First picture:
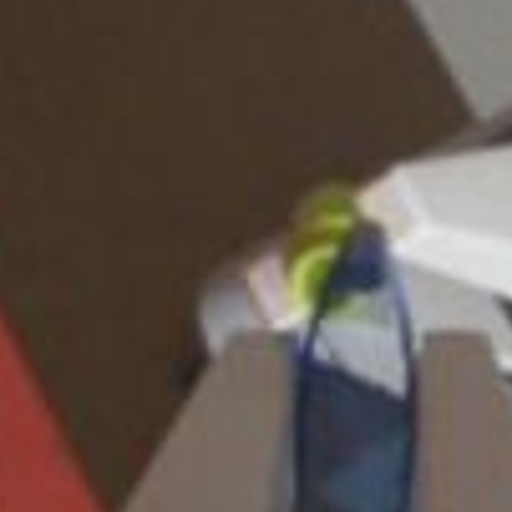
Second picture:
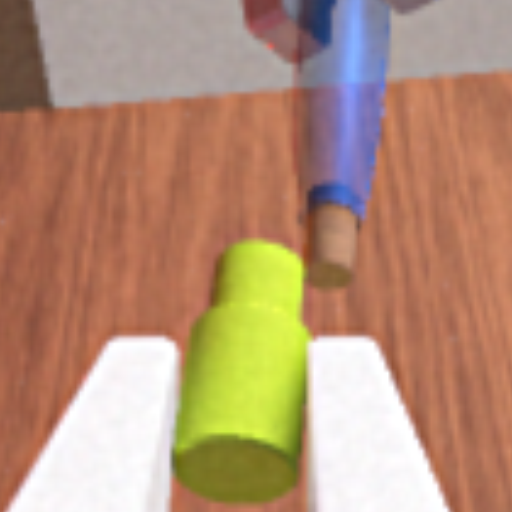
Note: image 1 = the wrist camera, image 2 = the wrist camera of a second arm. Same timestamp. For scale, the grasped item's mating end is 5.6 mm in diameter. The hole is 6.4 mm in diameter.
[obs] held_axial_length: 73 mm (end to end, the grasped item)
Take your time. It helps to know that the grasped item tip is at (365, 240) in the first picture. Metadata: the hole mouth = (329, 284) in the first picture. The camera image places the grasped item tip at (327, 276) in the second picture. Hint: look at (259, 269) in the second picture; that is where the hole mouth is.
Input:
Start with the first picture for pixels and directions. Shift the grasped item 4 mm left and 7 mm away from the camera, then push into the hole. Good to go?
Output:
No. Swing the grasped item's back end 2 deg towards the camera, pivoting on its tip. Then make that move, and guide it straight in.
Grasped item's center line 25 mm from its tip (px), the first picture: (361, 319)
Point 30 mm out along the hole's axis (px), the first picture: (314, 377)
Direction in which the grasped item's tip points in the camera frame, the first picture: [0.01, -0.16, 0.99]
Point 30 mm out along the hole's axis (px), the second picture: (284, 68)
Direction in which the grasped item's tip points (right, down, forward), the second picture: [-0.07, 0.71, -0.70]
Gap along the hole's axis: 1 mm
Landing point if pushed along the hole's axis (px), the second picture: (326, 286)
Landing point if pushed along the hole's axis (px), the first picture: (366, 237)
